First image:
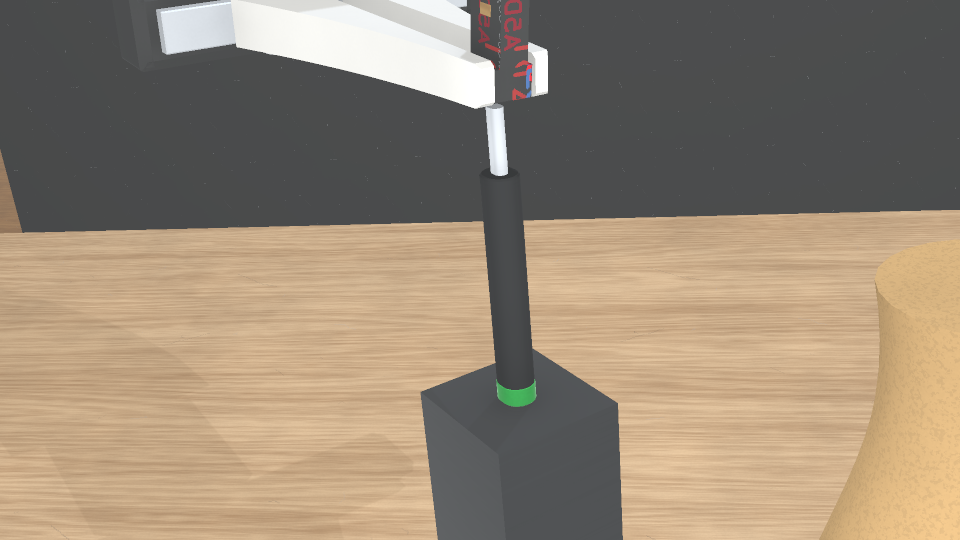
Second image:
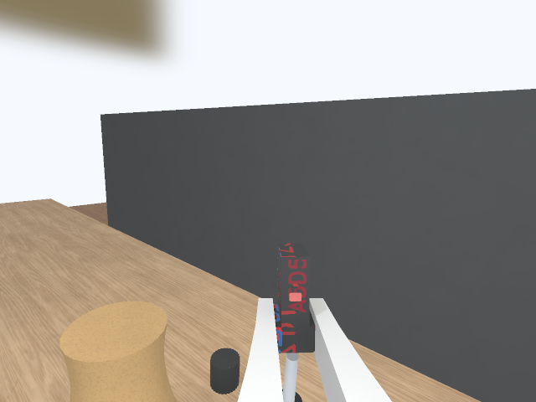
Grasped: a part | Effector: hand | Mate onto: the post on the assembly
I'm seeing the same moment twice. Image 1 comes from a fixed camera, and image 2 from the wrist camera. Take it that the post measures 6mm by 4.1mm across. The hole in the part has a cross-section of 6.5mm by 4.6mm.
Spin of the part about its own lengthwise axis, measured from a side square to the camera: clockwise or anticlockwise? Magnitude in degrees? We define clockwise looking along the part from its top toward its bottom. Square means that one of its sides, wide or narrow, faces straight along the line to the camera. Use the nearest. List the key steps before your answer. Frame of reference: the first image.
Across its bottom, its midline runs from (478, 97) to (517, 90)
Square to the camera, that would run from (474, 93) to (521, 94)
So it's rolled about 33° anticlockwise
So: 33° anticlockwise
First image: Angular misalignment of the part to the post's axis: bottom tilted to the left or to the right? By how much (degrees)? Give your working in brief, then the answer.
Bottom at (498, 93)
20 mm back along its center line: (499, 24)
If it were straight, that would be at (492, 24)
The difference has a component of 6.4 px to the right
At about 3.59 px/mm, that's 6.4 / 3.59 = 1.8 mm
Its top leans asin(1.8 / 20) = 5° that way, so its bottom points to the left
So: 5° left
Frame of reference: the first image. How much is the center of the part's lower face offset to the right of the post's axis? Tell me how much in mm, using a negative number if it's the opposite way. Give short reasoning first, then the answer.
Bottom at (498, 93), post at (494, 106)
Gap along the axis ≈ 4.2 mm
Pushed straight on, it lands at (499, 107)
Its miss has a component of 4.7 px to the right
Scale that way ≈ 3.47 px/mm
Offset = 4.7 / 3.47 = 1.4 mm
So: 1.4
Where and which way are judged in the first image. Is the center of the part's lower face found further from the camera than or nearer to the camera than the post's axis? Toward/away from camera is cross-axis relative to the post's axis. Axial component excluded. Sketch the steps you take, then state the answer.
The first image: bottom at (498, 93), post at (494, 106)
The second image: bottom at (292, 339), post at (292, 354)
Let g be the gap along the axis, d the offset away from the first image's camera, and s the offset to the right in the first image
s ≈ 1.4 mm
In the first image it looks 3.4 mm out along the axis: 0.96 g + 0.29 d = 3.4
In the second image it looks 4.9 mm out along the axis: 0.77 g - 0.59 d + 0.23 s = 4.9
Solving: g = 4.2 mm, d = -2.3 mm
So: Nearer
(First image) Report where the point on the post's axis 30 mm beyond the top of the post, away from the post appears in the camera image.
(486, 2)
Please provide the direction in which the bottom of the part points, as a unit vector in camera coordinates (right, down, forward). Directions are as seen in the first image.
[-0.01, 0.90, 0.43]
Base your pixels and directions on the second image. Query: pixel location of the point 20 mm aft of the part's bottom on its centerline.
(292, 286)
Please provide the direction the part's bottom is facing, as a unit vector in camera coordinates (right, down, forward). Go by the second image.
[0.02, 0.99, 0.16]
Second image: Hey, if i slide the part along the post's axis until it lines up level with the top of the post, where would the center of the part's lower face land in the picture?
(291, 349)
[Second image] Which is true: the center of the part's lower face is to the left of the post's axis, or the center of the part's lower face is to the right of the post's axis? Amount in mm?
0.5 mm left
